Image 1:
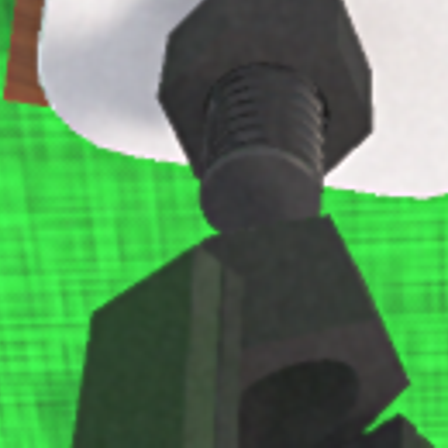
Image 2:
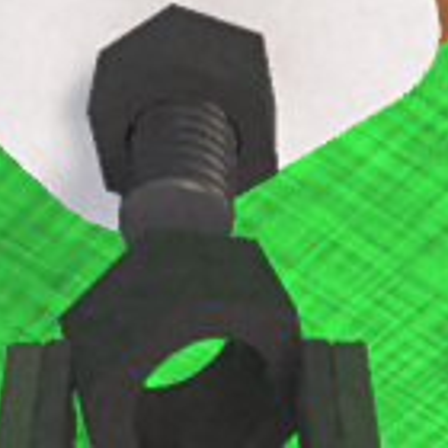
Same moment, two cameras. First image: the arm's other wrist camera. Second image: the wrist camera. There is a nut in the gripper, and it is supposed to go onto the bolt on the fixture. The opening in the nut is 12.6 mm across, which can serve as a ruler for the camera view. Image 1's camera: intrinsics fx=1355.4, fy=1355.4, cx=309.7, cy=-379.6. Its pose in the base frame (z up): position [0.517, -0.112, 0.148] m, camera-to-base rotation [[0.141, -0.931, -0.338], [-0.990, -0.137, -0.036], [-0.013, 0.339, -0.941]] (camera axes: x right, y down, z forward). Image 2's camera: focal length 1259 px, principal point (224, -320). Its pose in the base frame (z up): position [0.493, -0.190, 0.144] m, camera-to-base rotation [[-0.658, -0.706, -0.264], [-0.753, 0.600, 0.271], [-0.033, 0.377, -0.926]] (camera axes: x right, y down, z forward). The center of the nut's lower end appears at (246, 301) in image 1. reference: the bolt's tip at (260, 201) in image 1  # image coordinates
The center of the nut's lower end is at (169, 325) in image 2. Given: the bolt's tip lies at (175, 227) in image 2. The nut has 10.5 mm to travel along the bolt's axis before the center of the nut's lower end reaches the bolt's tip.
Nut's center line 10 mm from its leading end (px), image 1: (286, 411)
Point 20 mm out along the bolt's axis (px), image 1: (248, 391)
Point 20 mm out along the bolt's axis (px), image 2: (159, 411)
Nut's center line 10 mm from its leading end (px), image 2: (203, 403)
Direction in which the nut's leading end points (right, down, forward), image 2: [-0.33, -0.20, 0.92]
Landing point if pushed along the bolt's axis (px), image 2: (177, 235)
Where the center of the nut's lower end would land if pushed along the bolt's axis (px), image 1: (253, 208)

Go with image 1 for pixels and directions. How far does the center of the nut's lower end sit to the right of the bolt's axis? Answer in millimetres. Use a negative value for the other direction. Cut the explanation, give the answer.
-0.6

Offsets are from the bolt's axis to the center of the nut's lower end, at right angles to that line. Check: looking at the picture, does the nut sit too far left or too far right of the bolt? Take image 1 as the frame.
Too far left

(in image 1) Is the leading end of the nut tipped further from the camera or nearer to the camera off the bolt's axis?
Nearer

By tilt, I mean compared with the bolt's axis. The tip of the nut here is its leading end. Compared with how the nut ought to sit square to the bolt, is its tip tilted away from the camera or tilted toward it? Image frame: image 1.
Toward it

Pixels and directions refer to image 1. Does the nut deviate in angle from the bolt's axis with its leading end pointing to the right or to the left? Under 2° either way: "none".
Left

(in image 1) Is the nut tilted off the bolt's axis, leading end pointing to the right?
No

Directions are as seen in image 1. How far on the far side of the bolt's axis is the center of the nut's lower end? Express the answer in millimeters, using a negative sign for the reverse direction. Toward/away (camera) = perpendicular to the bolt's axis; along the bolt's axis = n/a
0.9

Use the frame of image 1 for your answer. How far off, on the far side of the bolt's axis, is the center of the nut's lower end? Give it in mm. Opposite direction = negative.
0.9
